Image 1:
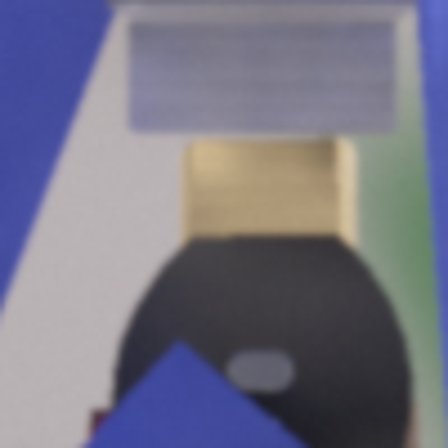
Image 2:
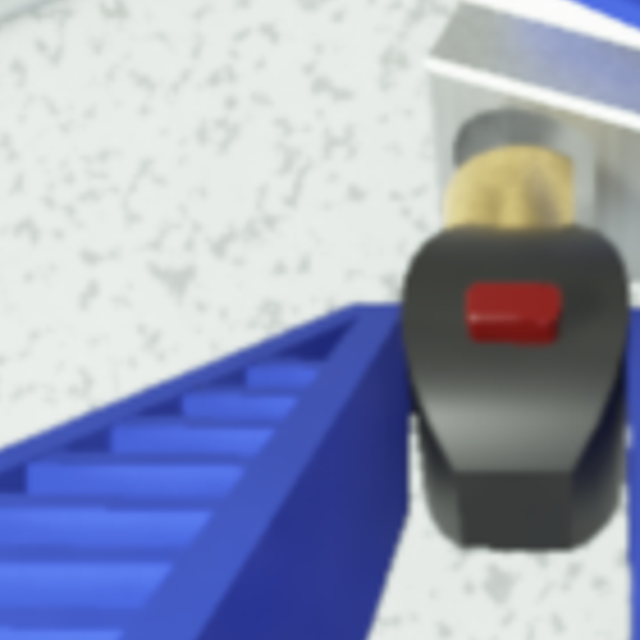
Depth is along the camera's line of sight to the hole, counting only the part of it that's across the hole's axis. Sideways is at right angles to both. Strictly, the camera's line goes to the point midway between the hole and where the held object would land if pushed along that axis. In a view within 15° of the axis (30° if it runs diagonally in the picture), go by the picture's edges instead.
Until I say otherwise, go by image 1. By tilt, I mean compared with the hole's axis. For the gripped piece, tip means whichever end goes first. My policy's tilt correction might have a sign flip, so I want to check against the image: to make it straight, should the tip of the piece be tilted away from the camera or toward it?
The tip should be tilted toward the camera.
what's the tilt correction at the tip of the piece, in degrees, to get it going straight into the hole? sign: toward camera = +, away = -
+20°
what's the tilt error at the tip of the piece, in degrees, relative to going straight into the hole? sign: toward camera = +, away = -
-20°
